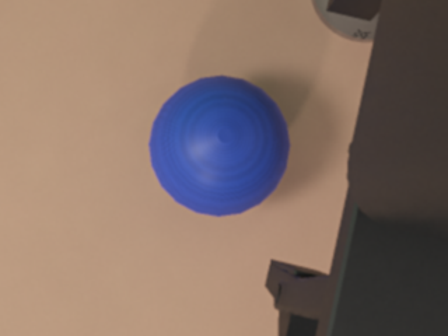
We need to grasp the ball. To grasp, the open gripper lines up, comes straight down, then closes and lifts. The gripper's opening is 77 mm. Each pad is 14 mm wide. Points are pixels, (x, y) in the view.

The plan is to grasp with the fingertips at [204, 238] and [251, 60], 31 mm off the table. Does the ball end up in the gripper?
Yes
